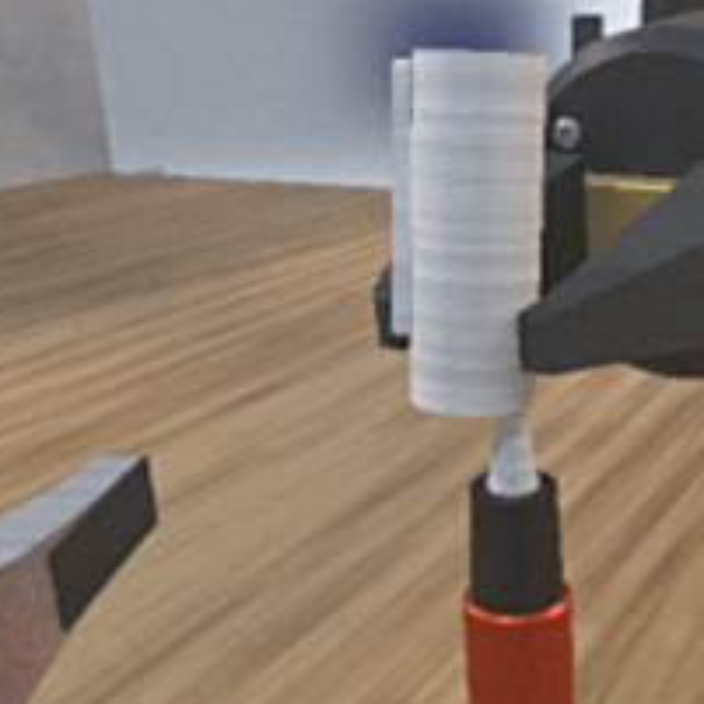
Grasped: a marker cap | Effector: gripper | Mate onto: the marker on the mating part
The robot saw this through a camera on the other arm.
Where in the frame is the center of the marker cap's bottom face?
[472, 401]
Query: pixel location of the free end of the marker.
[510, 410]
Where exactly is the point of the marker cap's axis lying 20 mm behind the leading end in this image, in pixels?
[475, 256]
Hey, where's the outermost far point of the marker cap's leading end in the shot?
[472, 386]
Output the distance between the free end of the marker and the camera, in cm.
15.5 cm
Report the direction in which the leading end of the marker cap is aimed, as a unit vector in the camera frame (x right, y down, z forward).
[-0.04, 0.97, 0.25]
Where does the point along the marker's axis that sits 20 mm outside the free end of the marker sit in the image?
[505, 266]
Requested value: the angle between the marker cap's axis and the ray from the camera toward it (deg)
75
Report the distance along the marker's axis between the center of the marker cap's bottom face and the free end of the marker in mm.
0.9 mm
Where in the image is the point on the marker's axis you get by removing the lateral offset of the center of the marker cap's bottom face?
[510, 403]
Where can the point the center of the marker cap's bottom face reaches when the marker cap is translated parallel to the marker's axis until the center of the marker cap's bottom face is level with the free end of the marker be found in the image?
[473, 407]
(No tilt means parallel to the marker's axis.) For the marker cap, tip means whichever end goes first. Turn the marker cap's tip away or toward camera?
away
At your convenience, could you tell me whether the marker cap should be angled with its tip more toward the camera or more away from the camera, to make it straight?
Away
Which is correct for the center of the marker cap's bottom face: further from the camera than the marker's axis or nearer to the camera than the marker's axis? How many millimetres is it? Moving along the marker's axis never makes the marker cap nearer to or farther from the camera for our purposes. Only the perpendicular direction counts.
1.6 mm further
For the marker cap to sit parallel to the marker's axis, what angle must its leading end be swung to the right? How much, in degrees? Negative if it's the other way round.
4
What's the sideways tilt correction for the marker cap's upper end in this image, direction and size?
Left, 4°
